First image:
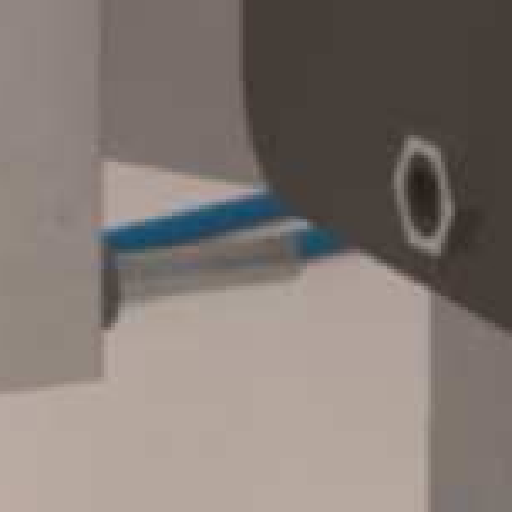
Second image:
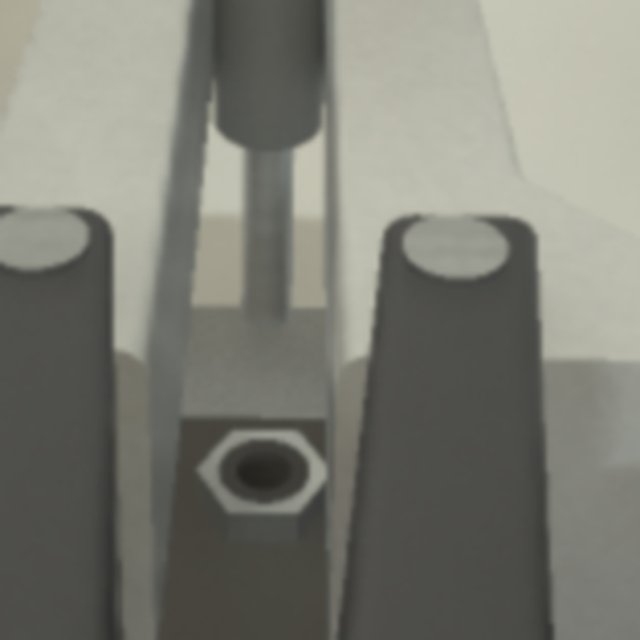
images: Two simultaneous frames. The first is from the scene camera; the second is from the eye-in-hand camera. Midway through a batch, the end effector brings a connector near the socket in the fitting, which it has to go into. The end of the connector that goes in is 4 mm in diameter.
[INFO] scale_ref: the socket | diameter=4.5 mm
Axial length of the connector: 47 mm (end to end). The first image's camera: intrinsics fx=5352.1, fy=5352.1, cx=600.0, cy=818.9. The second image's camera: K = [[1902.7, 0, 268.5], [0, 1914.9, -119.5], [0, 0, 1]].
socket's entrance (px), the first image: (423, 195)
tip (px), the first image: (297, 257)
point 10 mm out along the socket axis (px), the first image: (317, 208)
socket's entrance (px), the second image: (264, 470)
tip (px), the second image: (266, 317)
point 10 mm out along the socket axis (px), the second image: (265, 369)
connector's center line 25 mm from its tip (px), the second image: (269, 40)
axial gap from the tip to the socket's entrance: 1.19 cm
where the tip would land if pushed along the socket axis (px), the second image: (265, 436)
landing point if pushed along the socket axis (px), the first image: (422, 241)

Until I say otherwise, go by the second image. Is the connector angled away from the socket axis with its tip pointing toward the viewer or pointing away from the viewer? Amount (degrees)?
0°

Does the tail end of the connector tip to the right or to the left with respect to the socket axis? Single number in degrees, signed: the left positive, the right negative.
0

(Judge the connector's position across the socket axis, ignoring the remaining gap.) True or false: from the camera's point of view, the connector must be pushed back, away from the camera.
False

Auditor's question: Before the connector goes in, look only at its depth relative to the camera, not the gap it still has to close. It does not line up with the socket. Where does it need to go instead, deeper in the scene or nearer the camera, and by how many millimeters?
Nearer the camera, 4.0 mm
